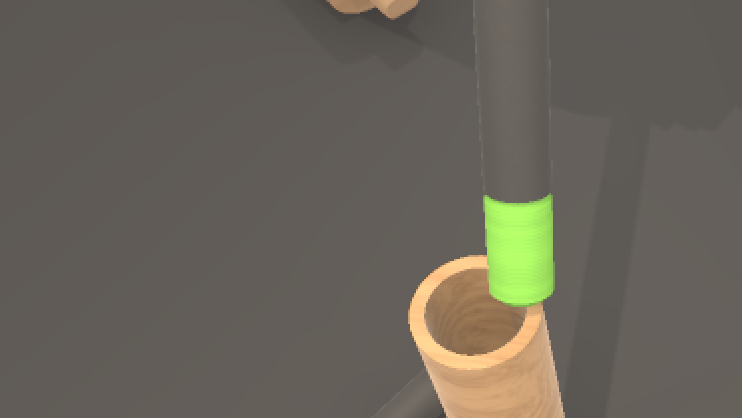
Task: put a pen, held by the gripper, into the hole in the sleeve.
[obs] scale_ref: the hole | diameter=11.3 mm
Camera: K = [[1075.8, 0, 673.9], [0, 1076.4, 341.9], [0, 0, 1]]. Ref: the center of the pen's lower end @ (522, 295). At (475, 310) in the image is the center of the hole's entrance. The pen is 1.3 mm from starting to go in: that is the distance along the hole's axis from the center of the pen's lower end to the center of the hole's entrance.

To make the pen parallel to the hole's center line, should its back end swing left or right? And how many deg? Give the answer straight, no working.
10.1° left
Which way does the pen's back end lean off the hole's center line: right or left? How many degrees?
10.1° right
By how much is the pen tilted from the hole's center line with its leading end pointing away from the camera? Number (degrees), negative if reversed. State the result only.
-27.3
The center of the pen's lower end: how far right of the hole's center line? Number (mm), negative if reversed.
5.3
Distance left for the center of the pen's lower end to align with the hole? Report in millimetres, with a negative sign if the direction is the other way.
5.3
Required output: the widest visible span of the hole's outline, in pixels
104
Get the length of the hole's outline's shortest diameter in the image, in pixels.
86
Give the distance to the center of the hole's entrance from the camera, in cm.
12.1 cm
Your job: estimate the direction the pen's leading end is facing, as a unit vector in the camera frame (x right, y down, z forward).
[-0.04, 0.85, 0.53]
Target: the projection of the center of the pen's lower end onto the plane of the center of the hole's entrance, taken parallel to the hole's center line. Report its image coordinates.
(523, 301)
